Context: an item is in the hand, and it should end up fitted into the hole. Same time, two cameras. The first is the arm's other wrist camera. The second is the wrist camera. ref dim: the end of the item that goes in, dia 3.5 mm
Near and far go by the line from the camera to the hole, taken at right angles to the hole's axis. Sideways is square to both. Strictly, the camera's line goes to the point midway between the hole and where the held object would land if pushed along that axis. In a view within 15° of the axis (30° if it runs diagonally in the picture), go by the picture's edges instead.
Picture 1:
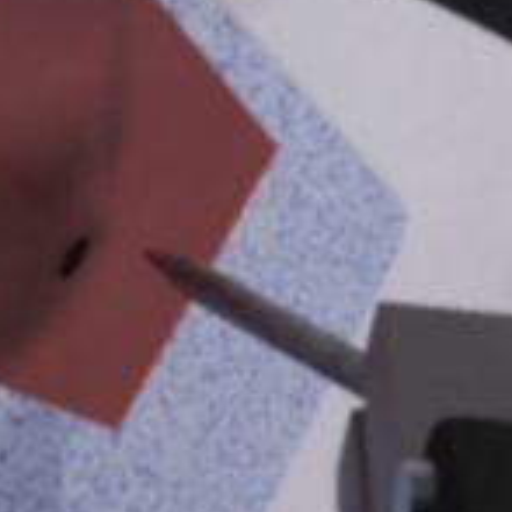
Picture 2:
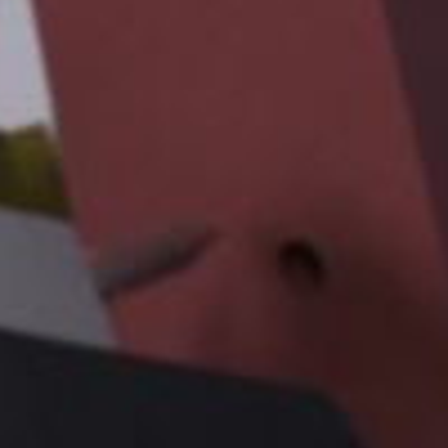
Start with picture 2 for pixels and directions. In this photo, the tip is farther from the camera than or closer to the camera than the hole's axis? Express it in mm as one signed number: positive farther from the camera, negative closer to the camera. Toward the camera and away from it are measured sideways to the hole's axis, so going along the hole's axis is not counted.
+3
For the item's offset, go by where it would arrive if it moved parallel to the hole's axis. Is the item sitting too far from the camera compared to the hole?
Yes
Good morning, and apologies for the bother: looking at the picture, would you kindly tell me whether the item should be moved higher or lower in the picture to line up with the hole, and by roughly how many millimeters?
Lower, by 4 mm
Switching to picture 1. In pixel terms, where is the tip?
[143, 250]
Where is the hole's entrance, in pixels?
[74, 257]
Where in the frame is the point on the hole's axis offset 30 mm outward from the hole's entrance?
[358, 428]
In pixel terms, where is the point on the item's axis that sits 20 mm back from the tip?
[327, 355]
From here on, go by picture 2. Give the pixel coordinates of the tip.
[218, 231]
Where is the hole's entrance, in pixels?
[300, 268]
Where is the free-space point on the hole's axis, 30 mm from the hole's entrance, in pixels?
[35, 373]
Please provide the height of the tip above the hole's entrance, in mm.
4 mm
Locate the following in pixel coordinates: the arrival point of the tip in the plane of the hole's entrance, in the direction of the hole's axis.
[250, 219]
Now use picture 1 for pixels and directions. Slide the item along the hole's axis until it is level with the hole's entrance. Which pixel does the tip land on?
[109, 230]
